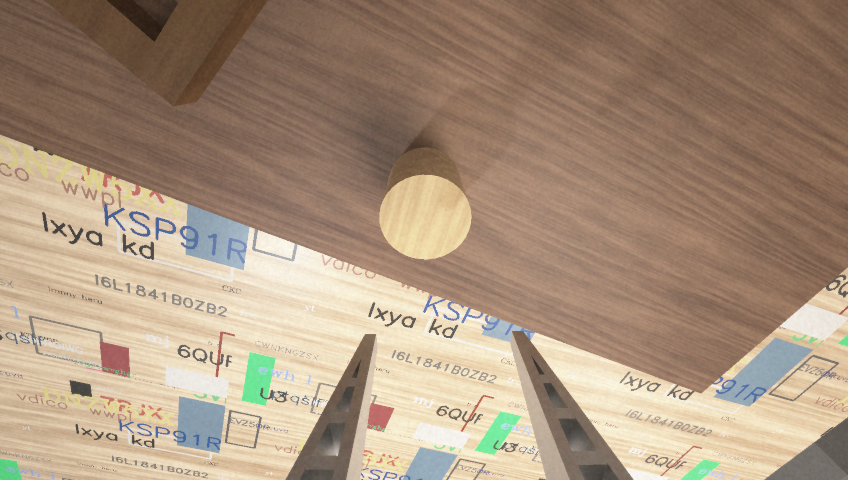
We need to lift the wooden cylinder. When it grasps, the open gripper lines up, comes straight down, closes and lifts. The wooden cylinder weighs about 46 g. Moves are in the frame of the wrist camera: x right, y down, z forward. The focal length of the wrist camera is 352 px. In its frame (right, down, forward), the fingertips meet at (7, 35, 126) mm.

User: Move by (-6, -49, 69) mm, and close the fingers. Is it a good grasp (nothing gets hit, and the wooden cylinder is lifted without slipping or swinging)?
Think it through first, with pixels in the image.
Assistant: Open fingertips: (383, 216) and (469, 214)
Their height above the table: 23 mm
Way in: clear.
The fingers overlap it by 31 mm from their tips.
Width at the pads: 40 mm
Once gripped, the pads press on it about 15° from head-on.
Weight: about 46 g
Center of mass: (424, 199), 11 mm horizontally from the middle of where it's gripped
The pads can hold that.
Answer: Yes.

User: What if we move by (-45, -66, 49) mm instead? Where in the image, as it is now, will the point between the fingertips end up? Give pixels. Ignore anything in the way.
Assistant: (347, 178)

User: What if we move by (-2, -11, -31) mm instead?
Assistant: (443, 331)
